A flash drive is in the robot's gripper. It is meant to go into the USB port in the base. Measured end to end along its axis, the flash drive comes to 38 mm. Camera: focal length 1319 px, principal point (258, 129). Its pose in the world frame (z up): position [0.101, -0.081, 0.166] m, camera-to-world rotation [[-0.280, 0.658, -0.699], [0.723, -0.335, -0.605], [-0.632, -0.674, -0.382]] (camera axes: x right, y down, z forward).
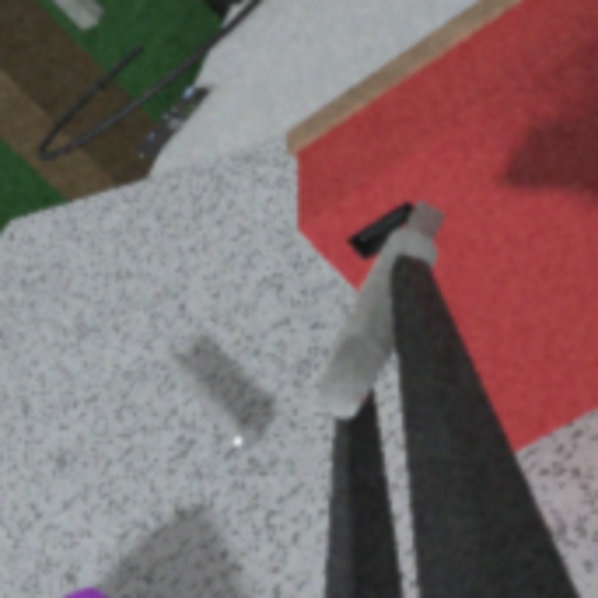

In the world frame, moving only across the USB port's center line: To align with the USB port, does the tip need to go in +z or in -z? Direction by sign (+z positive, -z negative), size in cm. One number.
-0.95
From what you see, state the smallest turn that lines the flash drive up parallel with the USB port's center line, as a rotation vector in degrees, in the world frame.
[-5, 15, 9]
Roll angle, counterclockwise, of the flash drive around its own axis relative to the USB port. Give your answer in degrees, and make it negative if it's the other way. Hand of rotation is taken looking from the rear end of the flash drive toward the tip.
29
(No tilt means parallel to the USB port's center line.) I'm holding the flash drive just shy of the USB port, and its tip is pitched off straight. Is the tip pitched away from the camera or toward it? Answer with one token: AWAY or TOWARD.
AWAY
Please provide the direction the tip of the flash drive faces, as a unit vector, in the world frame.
[-0.95, -0.17, -0.27]
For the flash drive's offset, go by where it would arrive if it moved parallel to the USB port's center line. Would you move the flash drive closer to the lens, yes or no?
No
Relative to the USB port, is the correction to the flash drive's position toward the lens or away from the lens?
Away from the lens
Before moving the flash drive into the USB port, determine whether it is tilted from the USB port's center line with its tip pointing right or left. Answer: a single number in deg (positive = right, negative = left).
16
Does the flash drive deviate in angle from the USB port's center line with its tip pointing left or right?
Right
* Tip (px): (415, 236)
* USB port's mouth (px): (386, 231)
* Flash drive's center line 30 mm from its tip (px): (366, 342)
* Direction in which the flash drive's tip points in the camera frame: [0.31, -0.38, 0.87]
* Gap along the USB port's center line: 2.16 cm
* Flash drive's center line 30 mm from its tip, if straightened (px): (433, 371)
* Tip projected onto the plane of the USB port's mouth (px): (404, 159)
